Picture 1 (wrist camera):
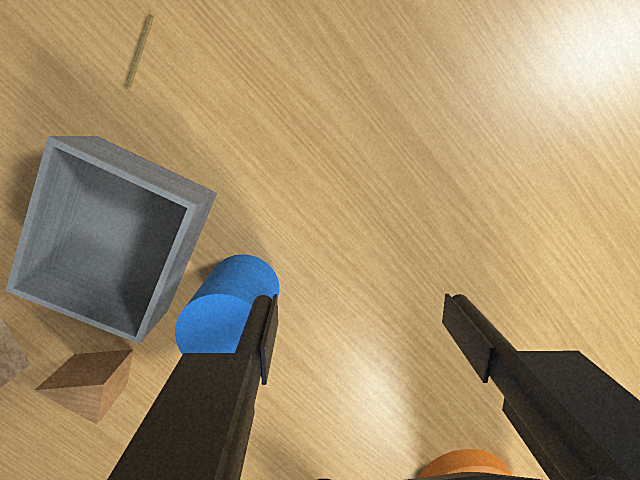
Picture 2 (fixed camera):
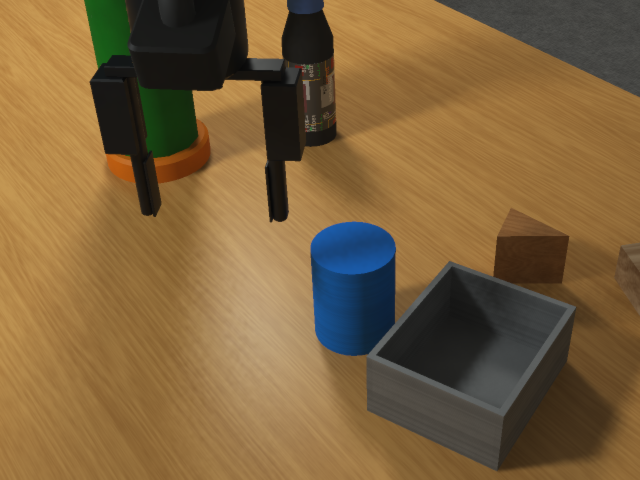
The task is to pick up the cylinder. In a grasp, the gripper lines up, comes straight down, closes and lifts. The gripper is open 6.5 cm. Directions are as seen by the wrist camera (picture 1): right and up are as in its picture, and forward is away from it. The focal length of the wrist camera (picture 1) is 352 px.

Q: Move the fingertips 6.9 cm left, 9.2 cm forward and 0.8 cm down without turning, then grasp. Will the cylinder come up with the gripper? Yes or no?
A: Yes

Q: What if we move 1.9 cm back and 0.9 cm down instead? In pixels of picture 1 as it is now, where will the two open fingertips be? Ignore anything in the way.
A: (271, 347) and (462, 346)

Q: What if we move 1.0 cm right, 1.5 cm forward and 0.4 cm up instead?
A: (305, 293) and (455, 292)
